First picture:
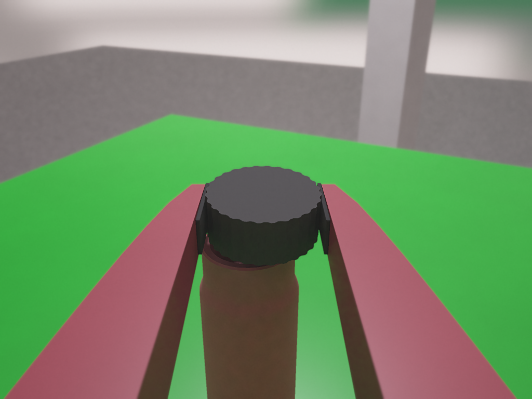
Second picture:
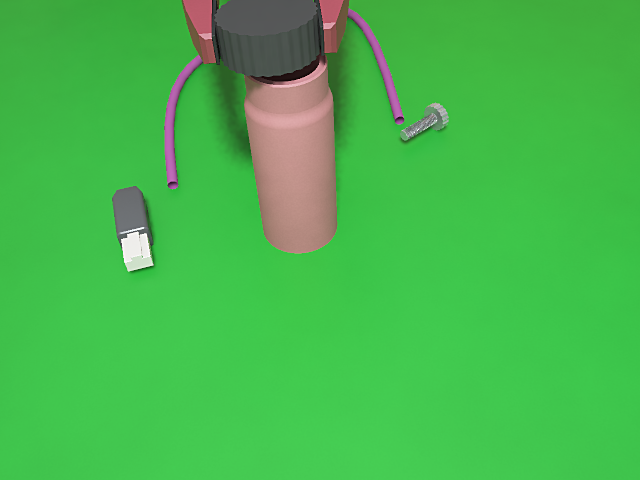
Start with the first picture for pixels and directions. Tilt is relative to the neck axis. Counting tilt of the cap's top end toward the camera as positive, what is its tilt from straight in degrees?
4.6°
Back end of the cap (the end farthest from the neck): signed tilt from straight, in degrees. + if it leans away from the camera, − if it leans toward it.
-4.6°
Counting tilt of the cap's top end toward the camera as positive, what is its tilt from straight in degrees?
4.6°
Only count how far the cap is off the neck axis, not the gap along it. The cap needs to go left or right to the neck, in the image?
Left
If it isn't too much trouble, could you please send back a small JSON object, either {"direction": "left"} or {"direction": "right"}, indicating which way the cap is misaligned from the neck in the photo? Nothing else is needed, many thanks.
{"direction": "right"}
